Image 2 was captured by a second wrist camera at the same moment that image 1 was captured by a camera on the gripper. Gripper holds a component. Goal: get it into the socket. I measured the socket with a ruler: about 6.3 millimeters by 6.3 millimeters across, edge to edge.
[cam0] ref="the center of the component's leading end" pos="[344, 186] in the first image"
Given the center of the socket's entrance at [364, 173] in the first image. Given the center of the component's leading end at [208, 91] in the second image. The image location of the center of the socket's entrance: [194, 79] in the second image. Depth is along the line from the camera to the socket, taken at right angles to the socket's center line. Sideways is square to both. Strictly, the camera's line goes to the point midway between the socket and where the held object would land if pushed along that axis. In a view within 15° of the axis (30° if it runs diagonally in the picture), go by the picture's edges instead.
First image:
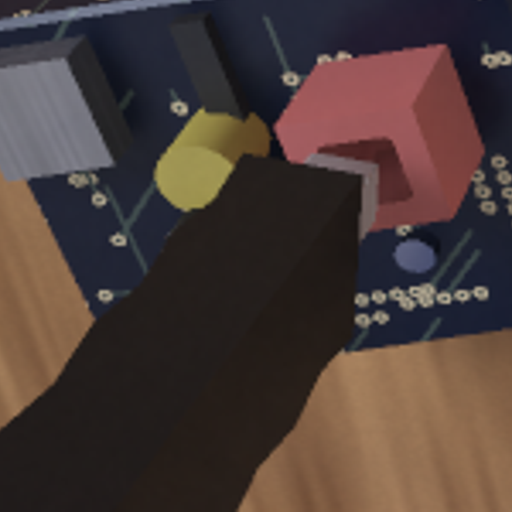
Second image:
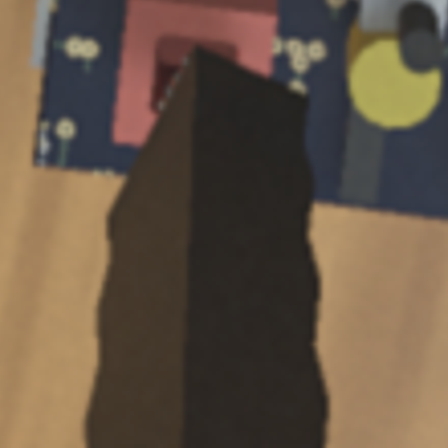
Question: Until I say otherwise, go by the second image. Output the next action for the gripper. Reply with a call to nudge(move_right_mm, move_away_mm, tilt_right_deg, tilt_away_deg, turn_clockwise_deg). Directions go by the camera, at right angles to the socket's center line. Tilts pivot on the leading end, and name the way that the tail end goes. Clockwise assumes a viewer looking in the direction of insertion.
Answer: nudge(-1.1, -0.1, -3, -5, -20)

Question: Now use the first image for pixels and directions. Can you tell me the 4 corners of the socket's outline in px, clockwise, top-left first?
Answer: [313, 147], [390, 135], [415, 199], [339, 210]

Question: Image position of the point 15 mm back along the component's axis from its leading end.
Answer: [243, 320]

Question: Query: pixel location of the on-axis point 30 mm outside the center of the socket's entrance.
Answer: [179, 501]

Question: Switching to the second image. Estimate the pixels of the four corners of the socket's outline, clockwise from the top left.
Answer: [157, 32], [240, 43], [231, 125], [148, 114]

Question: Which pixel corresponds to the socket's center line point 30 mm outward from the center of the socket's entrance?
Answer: [160, 361]

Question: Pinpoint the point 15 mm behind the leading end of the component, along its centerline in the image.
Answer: [205, 235]

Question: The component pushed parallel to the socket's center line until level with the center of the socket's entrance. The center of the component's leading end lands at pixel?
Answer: [209, 81]

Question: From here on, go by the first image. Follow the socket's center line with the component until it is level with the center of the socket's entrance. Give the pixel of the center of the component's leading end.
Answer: [350, 175]
